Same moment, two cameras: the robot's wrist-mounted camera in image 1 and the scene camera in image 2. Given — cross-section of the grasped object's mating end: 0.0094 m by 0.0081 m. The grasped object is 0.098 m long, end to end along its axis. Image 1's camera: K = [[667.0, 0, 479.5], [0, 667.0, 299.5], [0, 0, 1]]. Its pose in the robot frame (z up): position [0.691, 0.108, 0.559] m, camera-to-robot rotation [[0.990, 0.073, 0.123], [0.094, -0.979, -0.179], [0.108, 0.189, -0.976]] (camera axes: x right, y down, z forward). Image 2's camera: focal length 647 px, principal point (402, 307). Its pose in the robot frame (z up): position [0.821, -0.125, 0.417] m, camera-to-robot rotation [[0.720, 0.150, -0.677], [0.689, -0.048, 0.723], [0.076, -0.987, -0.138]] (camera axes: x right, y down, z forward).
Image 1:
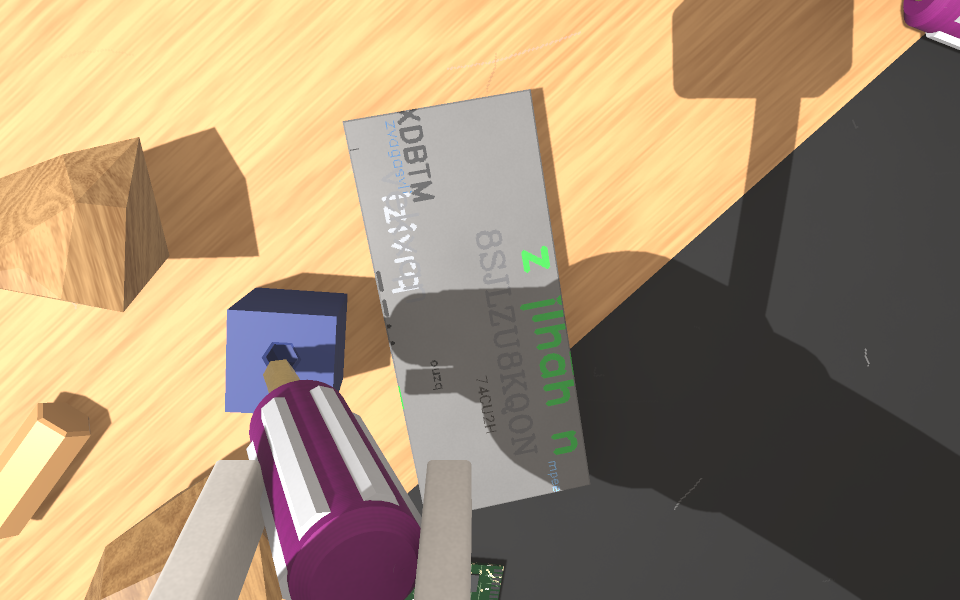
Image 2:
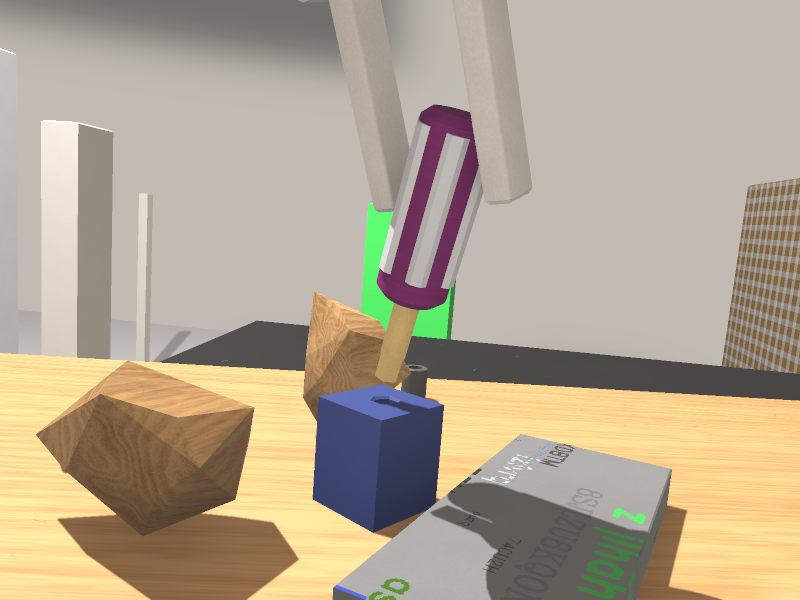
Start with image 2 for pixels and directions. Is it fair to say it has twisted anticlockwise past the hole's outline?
Yes
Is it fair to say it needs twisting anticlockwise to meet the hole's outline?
No
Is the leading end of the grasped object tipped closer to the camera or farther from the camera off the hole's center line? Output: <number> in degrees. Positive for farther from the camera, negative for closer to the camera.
17
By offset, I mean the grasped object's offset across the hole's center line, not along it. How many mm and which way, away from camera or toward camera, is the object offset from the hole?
1.7 mm toward the camera.
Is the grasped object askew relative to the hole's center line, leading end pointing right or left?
left
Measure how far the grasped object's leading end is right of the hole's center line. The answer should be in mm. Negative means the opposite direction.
-0.5
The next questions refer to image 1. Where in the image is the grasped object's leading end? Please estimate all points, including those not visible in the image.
(278, 372)
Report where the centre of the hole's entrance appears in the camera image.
(281, 358)
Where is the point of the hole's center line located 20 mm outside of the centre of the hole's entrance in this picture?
(268, 377)
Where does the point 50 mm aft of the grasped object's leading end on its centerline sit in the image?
(311, 449)
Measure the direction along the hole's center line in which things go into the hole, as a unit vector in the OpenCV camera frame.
[-0.11, -0.19, 0.98]
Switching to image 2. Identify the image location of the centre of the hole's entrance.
(385, 400)
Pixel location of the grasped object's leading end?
(386, 377)
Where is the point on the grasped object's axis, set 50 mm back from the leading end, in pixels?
(421, 255)
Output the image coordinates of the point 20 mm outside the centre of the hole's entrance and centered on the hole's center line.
(389, 348)
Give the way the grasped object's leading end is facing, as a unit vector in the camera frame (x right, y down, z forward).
[-0.25, 0.88, 0.41]
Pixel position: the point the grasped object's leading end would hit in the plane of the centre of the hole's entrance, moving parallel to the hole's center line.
(384, 401)
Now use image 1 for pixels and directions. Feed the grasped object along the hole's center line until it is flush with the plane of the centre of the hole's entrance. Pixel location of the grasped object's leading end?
(284, 363)
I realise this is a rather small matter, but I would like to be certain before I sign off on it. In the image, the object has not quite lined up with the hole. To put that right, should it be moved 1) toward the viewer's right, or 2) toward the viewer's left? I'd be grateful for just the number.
2
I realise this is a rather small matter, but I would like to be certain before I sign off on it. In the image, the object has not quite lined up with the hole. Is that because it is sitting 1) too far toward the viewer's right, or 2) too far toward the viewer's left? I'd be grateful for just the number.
1
